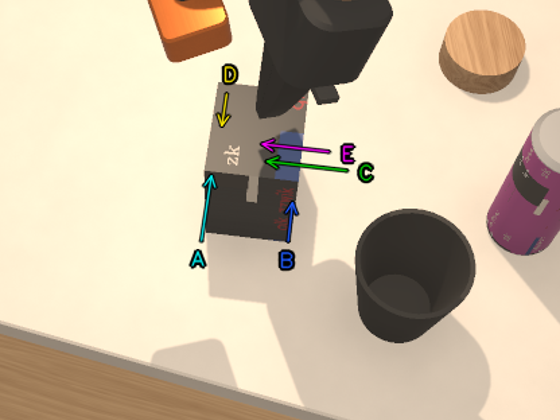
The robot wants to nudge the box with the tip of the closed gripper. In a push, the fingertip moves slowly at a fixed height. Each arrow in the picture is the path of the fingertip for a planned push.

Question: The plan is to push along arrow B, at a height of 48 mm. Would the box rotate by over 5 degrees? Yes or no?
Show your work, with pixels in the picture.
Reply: The push goes from (288, 241) to (292, 202).
In the picture, it goes mostly up.
The center of mass is at (255, 165).
The push's line passes right of the center of mass.
Pushing up, right of the center of mass, turns it counterclockwise.
Answer: Yes
